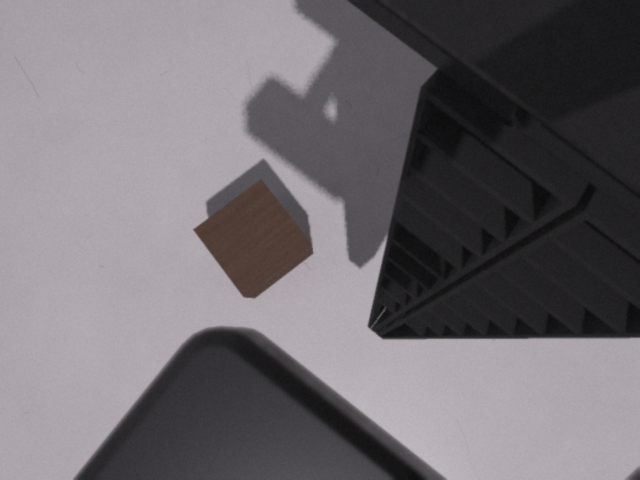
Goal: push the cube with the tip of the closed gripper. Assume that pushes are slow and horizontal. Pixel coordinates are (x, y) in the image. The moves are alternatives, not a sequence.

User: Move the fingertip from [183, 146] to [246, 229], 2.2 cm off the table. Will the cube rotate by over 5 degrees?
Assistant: No.

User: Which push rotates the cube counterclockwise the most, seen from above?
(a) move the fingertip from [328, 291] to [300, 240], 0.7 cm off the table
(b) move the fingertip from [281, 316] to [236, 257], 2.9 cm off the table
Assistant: (a)
